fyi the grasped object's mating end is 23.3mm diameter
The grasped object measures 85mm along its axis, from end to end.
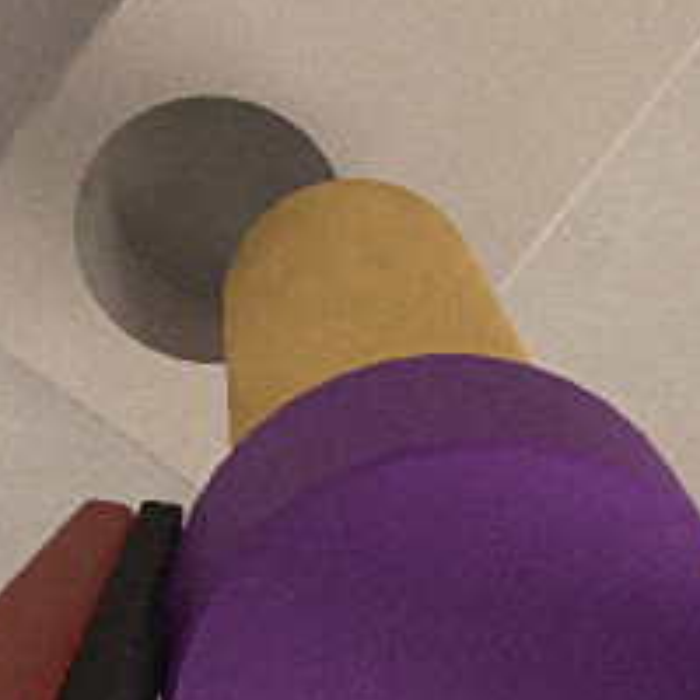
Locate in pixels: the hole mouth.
x=211, y=231

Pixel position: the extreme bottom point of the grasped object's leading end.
x=352, y=399

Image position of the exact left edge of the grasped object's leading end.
x=245, y=302

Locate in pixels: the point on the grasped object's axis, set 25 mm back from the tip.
x=374, y=381

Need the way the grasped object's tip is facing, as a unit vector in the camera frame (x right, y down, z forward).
[-0.13, -0.25, 0.96]

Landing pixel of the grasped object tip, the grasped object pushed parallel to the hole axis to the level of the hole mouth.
x=353, y=266

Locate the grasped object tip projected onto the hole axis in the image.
x=200, y=262

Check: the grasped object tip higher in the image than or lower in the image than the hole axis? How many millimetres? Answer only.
3.6 mm lower

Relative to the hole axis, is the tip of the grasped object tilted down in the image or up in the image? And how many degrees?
1° up

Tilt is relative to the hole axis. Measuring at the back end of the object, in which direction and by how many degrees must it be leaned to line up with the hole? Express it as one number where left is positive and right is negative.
+5°

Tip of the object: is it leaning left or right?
Left.
